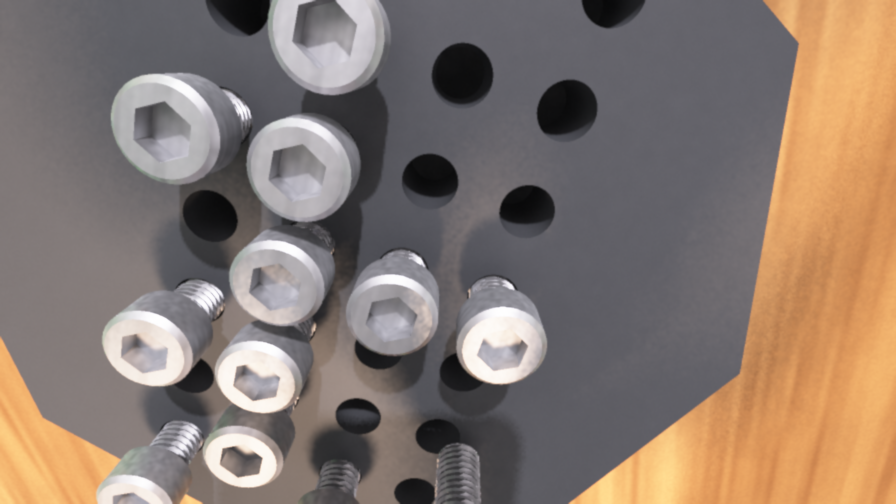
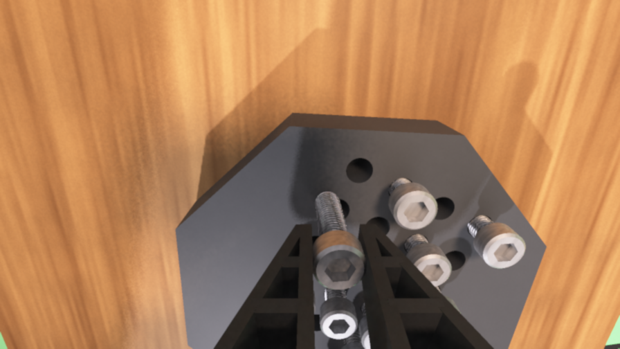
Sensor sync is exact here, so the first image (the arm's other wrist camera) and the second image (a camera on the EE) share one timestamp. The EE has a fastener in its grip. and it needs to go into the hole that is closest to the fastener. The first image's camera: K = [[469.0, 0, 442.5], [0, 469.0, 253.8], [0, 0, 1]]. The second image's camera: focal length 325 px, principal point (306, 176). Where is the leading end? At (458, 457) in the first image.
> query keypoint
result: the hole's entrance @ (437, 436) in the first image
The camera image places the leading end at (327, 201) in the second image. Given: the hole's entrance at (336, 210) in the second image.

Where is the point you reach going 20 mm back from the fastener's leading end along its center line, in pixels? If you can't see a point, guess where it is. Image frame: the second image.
(333, 234)

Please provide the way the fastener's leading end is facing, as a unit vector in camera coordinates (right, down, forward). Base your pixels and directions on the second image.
[-0.02, -0.37, 0.93]

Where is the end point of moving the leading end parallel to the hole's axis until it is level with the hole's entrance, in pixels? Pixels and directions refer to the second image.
(326, 199)

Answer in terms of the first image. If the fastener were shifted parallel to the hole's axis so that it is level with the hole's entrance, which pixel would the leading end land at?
(458, 450)

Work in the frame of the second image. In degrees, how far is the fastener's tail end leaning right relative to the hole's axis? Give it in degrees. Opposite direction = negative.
1

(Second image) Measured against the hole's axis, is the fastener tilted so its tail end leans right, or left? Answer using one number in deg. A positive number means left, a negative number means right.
-1

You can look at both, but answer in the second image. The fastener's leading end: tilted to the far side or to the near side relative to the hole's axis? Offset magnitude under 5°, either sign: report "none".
none

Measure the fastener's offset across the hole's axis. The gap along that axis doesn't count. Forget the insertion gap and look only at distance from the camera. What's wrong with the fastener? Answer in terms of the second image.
Too close to the camera.

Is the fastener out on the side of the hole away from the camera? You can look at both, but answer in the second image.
No

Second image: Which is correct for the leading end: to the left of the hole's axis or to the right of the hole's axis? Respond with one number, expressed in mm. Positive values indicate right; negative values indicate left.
-2.7

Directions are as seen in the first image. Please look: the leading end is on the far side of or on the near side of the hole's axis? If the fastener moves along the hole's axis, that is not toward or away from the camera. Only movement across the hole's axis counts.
far side

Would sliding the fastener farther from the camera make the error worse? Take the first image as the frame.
Yes
